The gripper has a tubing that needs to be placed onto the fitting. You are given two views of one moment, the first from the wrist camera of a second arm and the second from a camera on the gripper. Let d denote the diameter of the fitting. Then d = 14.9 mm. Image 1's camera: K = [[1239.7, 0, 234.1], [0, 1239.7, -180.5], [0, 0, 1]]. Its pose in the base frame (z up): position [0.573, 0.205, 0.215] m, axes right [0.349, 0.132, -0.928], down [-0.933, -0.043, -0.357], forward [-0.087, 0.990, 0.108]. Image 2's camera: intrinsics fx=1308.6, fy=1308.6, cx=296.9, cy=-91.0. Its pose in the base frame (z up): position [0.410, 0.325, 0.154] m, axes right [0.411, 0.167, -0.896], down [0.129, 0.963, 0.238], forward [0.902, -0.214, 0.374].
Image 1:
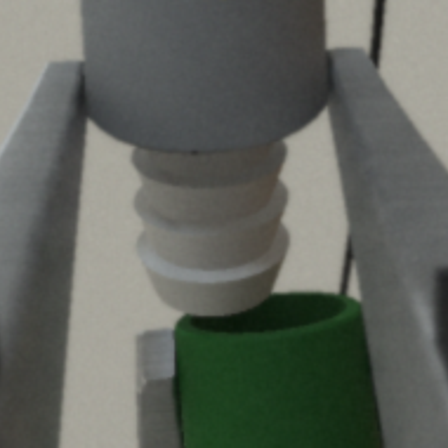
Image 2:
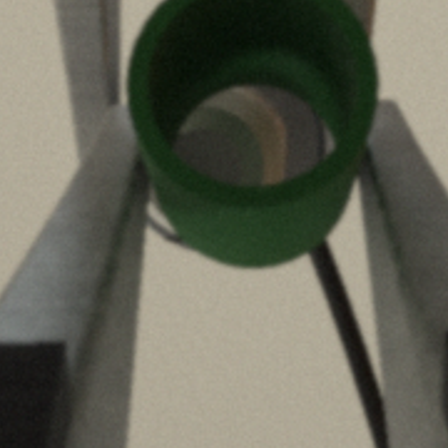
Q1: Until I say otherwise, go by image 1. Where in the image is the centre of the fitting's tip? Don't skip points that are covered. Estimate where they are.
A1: [214, 282]
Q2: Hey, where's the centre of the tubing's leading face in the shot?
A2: [268, 312]
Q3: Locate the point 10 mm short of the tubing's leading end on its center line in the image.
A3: [279, 422]
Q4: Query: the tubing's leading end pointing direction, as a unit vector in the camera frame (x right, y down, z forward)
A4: [-0.10, -0.98, 0.17]
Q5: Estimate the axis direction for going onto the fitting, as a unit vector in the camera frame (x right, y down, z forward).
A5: [-0.04, -0.99, -0.17]
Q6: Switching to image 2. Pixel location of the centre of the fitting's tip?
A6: [202, 168]
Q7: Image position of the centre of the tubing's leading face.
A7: [254, 166]
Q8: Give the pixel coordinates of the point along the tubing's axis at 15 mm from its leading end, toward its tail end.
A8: [253, 123]
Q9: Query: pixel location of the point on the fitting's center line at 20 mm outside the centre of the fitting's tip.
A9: [177, 197]
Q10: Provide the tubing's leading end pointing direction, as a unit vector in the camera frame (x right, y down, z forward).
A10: [-0.03, 0.41, 0.91]
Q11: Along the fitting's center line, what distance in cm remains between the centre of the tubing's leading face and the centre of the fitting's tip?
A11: 0.32 cm
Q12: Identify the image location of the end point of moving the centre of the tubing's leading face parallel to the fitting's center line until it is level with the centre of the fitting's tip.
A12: [256, 162]
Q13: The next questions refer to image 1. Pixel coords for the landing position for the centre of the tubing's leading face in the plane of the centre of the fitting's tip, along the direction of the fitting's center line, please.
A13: [267, 282]
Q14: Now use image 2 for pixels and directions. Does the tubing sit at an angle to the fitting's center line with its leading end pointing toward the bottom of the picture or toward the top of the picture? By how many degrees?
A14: 19.5° down
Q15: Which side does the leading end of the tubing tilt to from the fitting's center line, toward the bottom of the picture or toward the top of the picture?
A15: down
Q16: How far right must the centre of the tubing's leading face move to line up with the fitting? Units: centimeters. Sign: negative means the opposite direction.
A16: -0.50
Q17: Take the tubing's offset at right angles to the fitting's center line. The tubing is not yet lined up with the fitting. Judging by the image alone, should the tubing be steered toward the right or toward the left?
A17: Toward the left
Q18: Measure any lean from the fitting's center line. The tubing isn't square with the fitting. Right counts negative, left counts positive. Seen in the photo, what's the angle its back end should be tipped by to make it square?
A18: 3.0°
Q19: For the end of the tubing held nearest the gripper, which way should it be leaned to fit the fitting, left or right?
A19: left
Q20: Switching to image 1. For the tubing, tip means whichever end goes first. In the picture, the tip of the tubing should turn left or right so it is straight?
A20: right
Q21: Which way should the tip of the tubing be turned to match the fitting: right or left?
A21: Right
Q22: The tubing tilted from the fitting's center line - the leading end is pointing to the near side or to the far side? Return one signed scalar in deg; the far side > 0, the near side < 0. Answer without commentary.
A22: +19.4
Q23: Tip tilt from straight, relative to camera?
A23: 19.4° away from the camera.
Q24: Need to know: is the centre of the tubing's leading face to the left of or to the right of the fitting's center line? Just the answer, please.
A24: right
